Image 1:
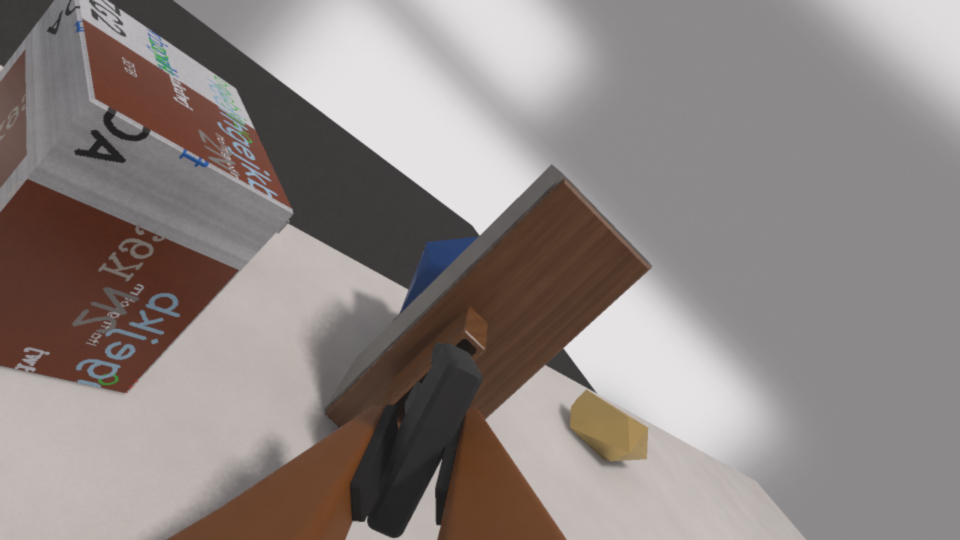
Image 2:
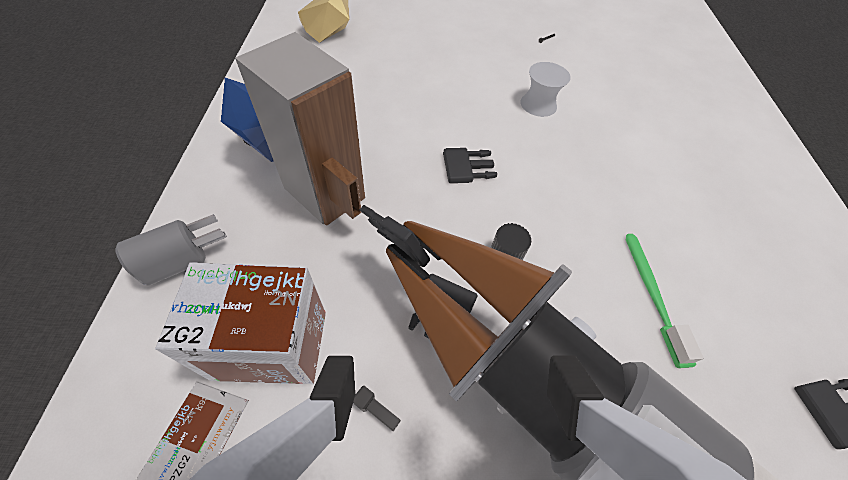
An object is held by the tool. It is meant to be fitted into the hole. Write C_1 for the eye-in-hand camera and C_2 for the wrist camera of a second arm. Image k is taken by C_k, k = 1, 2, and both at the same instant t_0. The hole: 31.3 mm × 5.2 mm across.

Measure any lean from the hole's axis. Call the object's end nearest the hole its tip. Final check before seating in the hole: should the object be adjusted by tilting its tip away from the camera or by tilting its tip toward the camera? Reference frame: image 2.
It should be adjusted by tilting its tip 12° toward the camera.
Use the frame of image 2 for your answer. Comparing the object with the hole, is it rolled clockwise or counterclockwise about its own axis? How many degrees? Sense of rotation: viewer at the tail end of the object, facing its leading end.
16 deg counterclockwise
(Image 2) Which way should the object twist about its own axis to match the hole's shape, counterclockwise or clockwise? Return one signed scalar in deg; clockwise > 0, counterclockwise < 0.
+16
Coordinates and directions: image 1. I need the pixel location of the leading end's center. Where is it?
(418, 395)
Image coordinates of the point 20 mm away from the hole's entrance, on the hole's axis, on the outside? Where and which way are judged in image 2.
(376, 218)
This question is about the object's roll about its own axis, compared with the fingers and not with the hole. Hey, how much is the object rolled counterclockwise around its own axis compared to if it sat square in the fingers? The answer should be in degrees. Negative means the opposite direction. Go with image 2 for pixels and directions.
-27
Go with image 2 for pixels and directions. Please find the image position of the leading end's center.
(371, 219)
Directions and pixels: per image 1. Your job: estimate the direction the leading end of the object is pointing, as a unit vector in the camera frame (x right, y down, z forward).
[-0.13, -0.06, 0.99]
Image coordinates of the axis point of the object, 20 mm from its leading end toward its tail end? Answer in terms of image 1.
(421, 419)
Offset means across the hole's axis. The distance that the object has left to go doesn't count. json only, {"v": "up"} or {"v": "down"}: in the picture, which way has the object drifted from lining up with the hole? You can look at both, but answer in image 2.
{"v": "down"}
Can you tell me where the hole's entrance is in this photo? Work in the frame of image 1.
(431, 381)
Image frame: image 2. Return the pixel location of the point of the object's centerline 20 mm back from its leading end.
(394, 234)
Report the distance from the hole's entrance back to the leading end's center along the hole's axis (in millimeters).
19.8
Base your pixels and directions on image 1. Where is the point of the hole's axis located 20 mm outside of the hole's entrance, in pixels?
(422, 414)
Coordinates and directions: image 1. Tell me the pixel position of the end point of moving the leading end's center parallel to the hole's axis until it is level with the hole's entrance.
(427, 365)
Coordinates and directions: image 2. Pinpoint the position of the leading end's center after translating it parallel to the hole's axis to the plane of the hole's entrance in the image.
(349, 200)
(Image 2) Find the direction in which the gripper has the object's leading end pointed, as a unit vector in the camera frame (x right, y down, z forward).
[-0.72, -0.46, 0.52]
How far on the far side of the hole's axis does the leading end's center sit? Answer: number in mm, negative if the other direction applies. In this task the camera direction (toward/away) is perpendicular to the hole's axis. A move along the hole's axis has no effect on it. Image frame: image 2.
-4.2
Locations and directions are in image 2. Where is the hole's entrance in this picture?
(355, 199)
